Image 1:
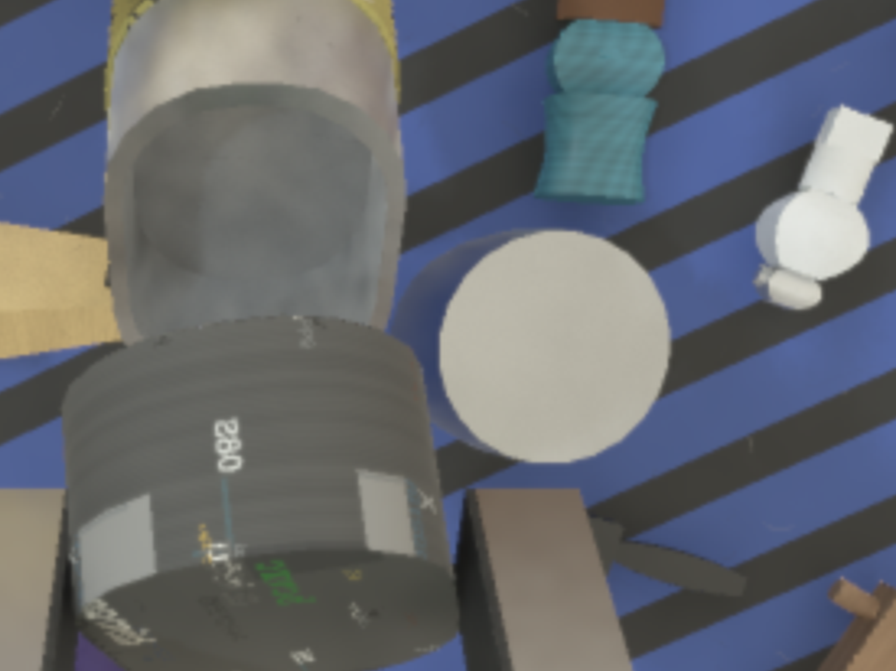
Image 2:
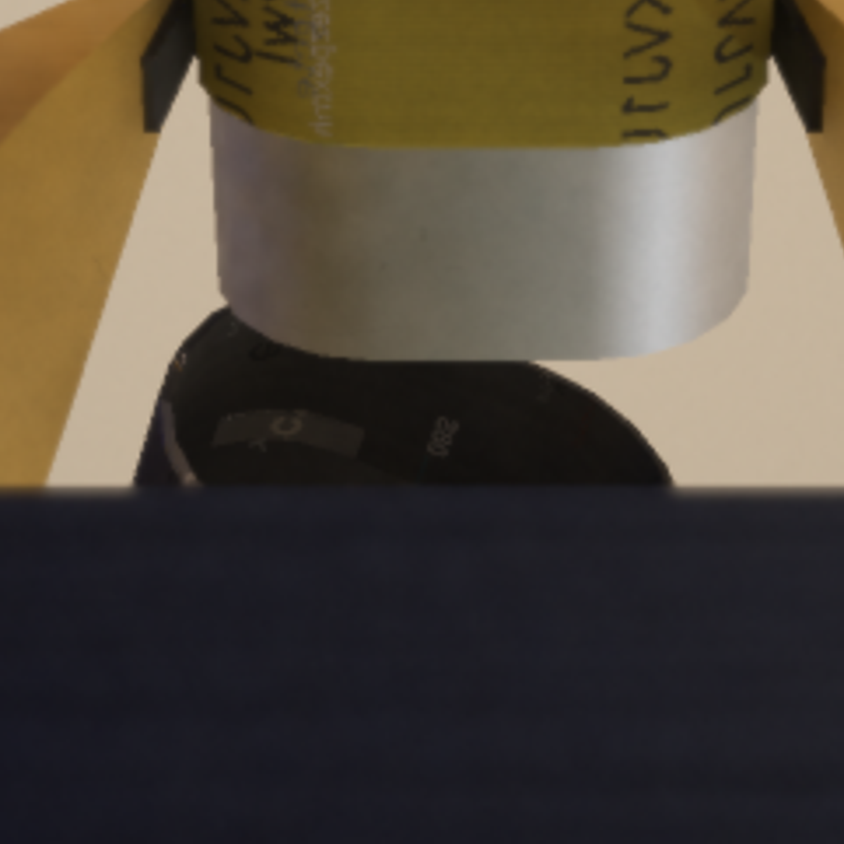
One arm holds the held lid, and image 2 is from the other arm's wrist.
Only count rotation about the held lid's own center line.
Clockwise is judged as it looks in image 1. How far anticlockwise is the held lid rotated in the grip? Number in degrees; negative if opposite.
11

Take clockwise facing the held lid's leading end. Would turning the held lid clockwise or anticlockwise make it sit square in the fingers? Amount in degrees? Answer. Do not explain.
11° anticlockwise

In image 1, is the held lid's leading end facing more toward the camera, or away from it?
Away
